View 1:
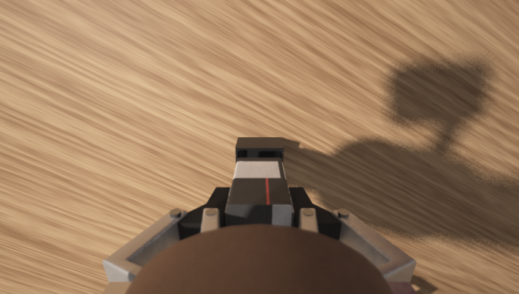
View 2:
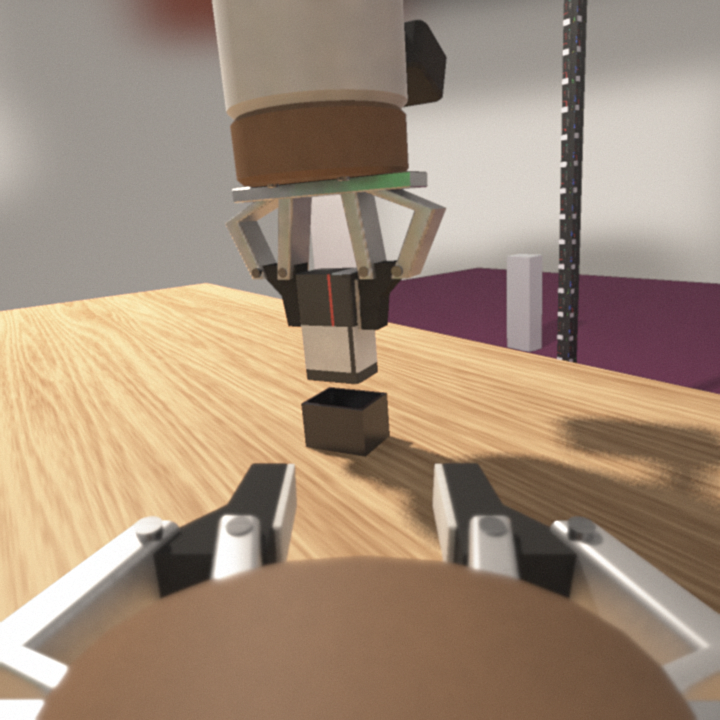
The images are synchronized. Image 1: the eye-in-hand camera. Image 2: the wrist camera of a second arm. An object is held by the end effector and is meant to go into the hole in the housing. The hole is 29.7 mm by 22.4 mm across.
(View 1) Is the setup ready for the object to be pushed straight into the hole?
Yes. It's lined up and straight, so guide it straight in.
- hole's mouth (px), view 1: [259, 165]
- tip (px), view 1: [259, 172]
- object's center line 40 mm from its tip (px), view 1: [259, 212]
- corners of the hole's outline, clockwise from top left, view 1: [237, 149], [281, 149], [280, 179], [238, 179]
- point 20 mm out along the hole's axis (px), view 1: [259, 179]
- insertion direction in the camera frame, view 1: [0.00, -0.36, 0.93]
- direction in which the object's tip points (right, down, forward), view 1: [0.00, -0.36, 0.93]
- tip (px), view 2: [342, 376]
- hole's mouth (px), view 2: [344, 397]
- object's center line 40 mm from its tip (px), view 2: [335, 290]
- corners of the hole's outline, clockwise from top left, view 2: [304, 402], [330, 387], [383, 392], [360, 408]
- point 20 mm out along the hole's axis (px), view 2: [340, 356]
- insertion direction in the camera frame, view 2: [0.07, 0.96, 0.27]
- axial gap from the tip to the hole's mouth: 10.5 mm
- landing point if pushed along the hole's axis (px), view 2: [344, 397]
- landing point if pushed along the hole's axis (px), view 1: [259, 165]
